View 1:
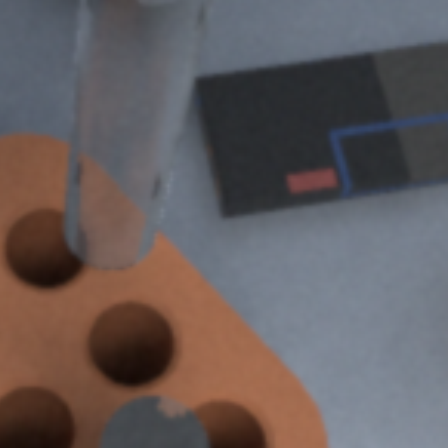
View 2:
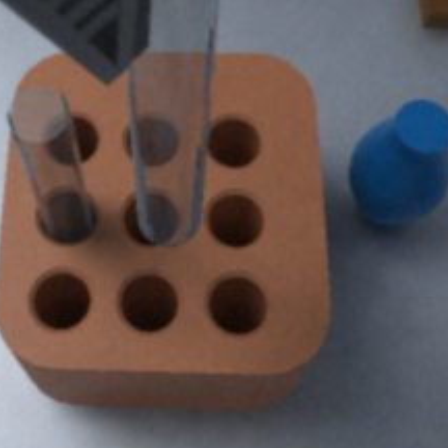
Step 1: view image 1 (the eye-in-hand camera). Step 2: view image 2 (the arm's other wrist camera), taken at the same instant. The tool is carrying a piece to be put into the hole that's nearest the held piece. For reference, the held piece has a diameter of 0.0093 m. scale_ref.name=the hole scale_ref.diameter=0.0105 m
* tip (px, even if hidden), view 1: (110, 228)
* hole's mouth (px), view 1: (132, 341)
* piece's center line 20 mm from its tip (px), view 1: (123, 146)
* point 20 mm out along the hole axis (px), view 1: (144, 288)
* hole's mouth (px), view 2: (149, 301)
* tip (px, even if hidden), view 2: (169, 218)
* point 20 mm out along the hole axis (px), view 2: (147, 270)
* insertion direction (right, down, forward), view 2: [0.04, 0.48, 0.88]
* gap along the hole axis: 36.4 mm
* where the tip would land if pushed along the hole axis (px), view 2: (169, 285)
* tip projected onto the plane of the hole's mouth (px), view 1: (93, 335)
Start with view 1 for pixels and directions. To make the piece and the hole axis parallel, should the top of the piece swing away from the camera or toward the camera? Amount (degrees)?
0 deg
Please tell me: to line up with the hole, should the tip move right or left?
right
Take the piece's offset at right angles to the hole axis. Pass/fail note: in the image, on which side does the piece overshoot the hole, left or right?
Left
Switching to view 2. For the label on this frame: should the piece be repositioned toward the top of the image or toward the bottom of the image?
Bottom
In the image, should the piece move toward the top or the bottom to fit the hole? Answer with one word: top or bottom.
bottom
